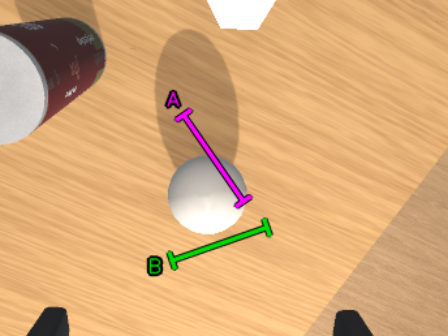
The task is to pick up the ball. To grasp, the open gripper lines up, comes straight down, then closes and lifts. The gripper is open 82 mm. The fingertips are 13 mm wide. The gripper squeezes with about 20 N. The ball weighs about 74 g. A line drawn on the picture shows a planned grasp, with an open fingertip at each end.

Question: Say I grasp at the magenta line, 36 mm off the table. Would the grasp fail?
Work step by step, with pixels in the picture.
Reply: Open fingertips: [183, 115] and [243, 201]
Way in: a finger hits the ball at [239, 213].
Answer: Yes
